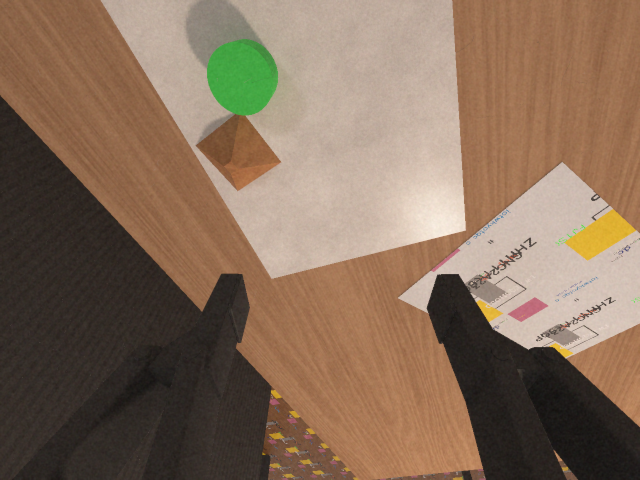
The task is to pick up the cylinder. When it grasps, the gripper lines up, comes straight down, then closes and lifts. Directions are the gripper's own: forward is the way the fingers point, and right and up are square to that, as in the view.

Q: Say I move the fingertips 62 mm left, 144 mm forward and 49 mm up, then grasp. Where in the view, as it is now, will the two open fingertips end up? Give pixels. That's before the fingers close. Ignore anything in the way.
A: (191, 93) and (300, 92)

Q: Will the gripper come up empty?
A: No.
